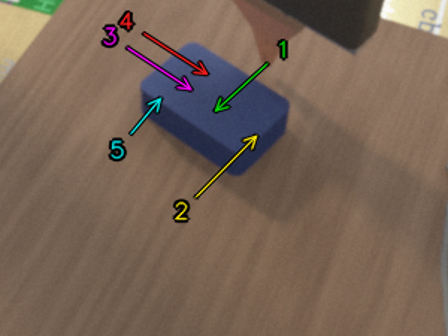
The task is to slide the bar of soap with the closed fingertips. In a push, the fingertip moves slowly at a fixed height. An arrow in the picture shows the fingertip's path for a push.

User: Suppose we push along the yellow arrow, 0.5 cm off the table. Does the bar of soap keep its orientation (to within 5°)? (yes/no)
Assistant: no
